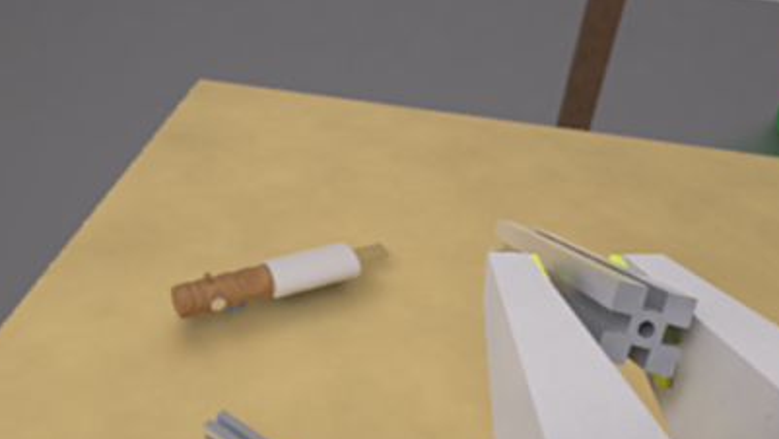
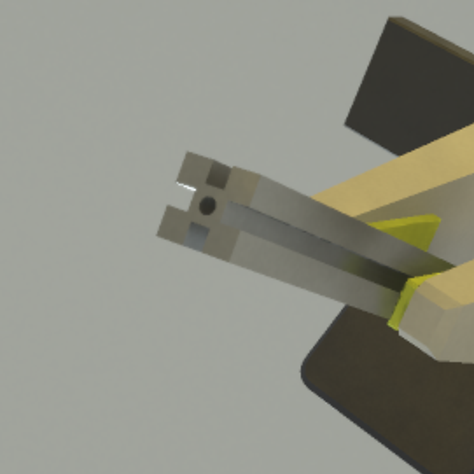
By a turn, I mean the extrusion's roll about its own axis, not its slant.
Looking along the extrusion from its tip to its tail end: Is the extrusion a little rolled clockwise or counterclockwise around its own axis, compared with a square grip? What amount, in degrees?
counterclockwise, 12.9°

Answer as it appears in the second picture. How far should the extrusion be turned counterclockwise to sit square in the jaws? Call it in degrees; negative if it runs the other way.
-12.9

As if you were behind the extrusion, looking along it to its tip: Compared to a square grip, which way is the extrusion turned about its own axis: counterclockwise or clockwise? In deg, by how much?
clockwise, 12.9°

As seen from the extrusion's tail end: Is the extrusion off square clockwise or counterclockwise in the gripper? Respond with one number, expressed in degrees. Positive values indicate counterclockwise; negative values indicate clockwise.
-12.9
